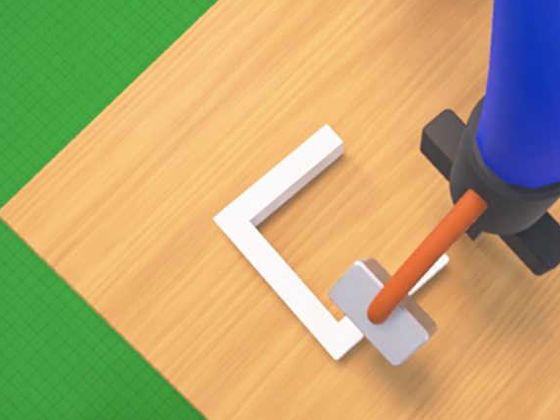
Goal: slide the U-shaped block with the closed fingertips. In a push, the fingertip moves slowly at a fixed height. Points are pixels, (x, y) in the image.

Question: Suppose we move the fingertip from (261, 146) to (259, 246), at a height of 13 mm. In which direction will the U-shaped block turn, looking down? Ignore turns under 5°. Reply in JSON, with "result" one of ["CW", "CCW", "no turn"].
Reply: {"result": "CCW"}
